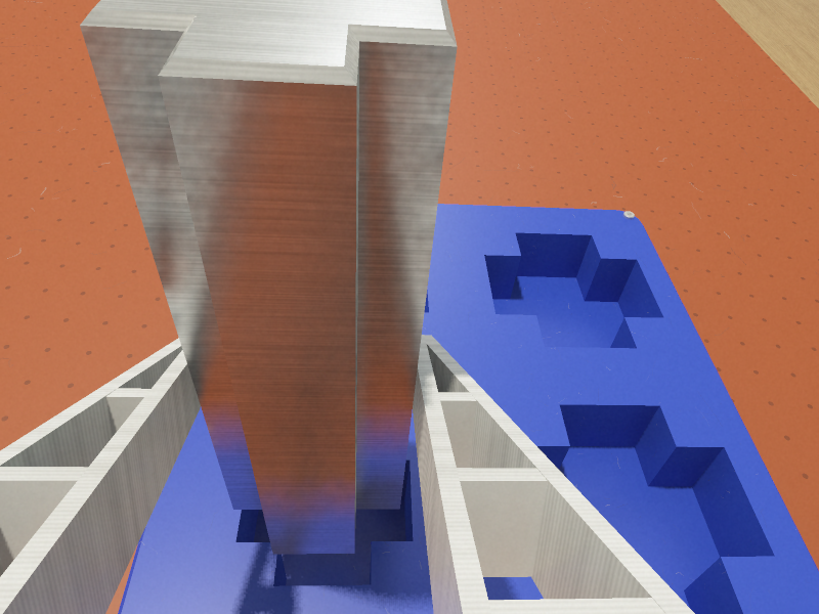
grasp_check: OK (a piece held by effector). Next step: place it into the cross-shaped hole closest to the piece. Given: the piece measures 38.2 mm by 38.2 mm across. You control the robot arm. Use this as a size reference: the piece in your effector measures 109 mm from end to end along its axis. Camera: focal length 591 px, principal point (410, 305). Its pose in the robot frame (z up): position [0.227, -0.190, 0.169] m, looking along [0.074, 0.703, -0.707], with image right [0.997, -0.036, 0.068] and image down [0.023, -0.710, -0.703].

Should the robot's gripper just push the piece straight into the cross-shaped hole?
Yes. It's lined up and straight, so guide it straight in.

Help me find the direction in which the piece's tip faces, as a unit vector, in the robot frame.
[0.00, 0.01, -1.00]

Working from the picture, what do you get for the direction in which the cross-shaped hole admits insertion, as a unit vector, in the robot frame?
[0.00, 0.00, -1.00]

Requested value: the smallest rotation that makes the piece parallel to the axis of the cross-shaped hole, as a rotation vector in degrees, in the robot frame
[0, 0, 0]

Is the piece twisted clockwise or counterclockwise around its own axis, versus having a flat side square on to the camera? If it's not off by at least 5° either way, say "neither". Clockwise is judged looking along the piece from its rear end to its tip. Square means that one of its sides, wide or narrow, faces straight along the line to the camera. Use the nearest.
clockwise

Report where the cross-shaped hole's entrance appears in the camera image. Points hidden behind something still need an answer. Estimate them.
(328, 498)

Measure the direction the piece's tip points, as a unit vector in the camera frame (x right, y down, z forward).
[-0.07, 0.70, 0.71]

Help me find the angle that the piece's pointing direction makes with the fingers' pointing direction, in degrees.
65.7°

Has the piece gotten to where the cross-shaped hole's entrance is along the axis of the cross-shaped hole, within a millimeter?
no

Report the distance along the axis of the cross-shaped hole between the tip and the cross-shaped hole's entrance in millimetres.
11.2 mm

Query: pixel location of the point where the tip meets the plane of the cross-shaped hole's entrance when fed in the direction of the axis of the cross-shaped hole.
(322, 498)

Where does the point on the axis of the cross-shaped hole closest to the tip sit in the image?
(326, 476)
